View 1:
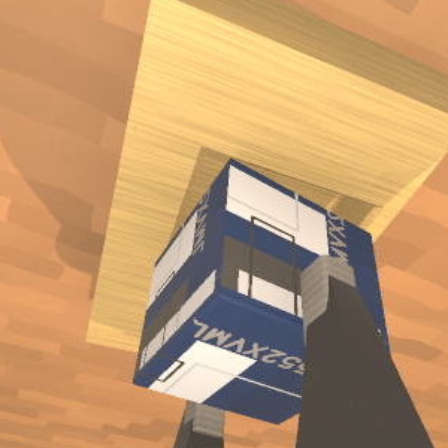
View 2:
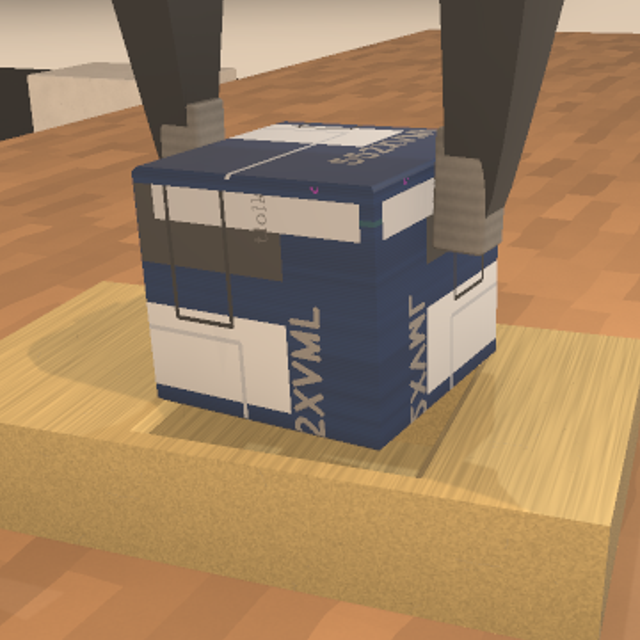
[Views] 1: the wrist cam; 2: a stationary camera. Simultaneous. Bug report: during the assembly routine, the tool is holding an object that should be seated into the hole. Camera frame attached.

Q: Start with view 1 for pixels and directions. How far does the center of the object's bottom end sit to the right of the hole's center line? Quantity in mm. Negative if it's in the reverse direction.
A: -0.7
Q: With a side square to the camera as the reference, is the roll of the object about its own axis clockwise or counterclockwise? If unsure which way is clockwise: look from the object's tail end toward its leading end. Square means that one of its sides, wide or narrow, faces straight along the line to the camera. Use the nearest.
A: clockwise
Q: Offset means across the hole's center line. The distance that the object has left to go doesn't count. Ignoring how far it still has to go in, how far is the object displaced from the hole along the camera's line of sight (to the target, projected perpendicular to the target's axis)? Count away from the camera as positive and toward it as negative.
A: -2.0 mm
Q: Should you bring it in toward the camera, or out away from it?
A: Out away from it
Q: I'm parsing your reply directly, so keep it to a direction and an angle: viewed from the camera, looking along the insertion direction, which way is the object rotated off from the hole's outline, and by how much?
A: clockwise 11°
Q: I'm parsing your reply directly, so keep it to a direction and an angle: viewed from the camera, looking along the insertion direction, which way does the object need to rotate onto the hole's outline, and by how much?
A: counterclockwise 11°
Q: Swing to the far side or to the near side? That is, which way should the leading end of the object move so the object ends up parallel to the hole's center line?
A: far side
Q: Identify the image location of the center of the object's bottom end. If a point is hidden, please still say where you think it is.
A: (258, 247)
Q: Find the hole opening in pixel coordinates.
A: (260, 245)
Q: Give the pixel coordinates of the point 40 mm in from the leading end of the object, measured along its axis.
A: (255, 353)
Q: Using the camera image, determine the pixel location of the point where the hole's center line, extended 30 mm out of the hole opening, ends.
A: (260, 318)
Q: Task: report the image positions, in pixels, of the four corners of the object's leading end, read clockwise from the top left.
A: (231, 159), (367, 232), (277, 308), (158, 260)
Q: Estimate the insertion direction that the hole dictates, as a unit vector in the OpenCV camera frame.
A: [0.01, -0.80, 0.60]
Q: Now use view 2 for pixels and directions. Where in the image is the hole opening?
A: (322, 390)
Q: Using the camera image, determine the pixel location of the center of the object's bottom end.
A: (331, 376)
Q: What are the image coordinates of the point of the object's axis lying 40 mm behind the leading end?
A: (322, 183)
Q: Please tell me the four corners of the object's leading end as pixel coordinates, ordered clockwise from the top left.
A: (163, 399), (296, 321), (490, 355), (379, 450)
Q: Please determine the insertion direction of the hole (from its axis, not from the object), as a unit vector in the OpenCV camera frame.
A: [0.02, 0.92, 0.39]
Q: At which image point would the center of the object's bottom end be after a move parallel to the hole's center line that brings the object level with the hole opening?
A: (332, 388)
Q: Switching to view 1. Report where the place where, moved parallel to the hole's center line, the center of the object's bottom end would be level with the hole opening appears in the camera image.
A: (258, 241)
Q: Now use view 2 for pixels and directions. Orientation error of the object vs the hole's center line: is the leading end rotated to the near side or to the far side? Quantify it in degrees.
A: near side, 1°
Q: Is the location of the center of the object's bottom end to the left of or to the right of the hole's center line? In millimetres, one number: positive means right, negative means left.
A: 2.0
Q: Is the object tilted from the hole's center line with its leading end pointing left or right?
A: right
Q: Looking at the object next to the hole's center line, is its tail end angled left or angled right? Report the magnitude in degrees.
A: left, 2°
